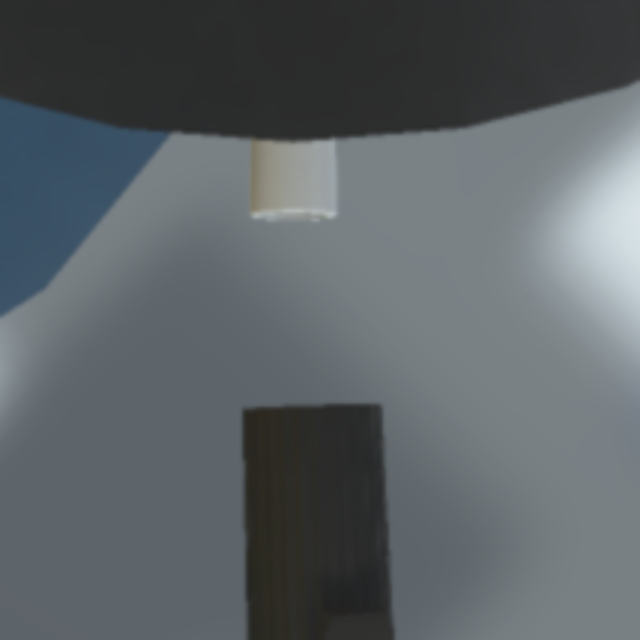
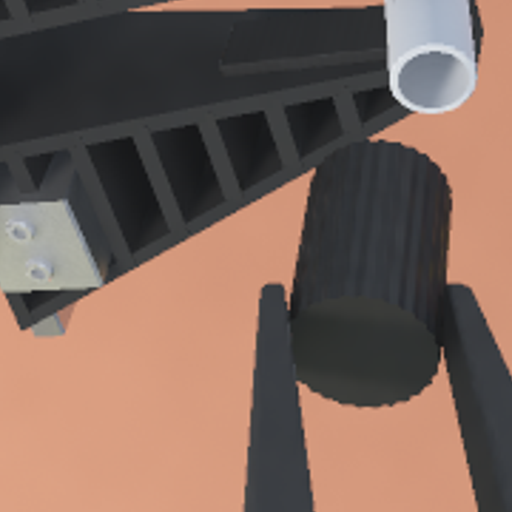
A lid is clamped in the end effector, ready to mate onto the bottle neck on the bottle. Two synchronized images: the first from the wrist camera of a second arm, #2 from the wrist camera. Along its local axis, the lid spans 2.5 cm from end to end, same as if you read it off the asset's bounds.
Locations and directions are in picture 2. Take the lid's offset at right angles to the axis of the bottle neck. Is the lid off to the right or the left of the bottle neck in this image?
The left
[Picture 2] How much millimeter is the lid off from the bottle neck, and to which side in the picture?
7 mm to the left
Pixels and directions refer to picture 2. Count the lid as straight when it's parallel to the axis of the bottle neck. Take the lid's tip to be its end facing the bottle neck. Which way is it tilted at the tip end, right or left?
right
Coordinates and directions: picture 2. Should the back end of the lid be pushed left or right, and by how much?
Right, 6°
